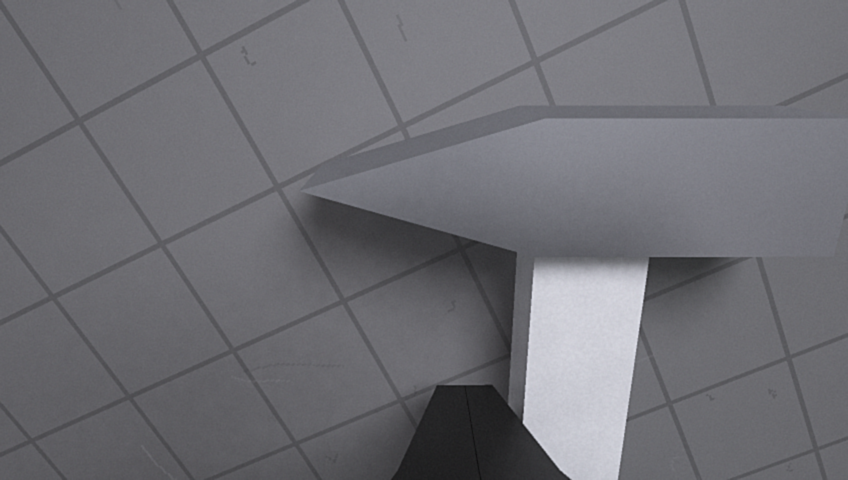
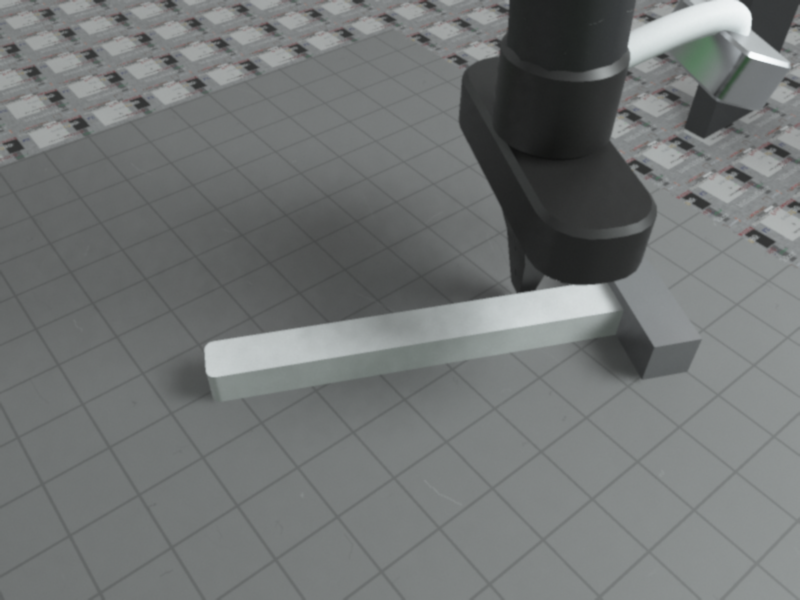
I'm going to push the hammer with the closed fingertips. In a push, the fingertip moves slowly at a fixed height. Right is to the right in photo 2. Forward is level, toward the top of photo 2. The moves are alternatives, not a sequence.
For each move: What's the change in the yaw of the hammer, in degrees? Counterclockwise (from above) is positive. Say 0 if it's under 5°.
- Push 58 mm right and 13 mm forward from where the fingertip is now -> -24
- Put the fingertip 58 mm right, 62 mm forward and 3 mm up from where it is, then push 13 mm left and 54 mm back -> 18
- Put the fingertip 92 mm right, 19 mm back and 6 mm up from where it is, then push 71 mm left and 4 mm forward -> 0
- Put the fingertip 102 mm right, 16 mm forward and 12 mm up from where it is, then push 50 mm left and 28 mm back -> 0
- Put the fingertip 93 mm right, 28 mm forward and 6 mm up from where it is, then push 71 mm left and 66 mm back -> 0
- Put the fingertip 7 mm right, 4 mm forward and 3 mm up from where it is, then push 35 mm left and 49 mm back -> 21
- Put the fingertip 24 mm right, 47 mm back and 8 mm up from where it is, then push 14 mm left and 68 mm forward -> -55
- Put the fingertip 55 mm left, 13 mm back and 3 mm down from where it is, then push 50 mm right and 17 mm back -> 22
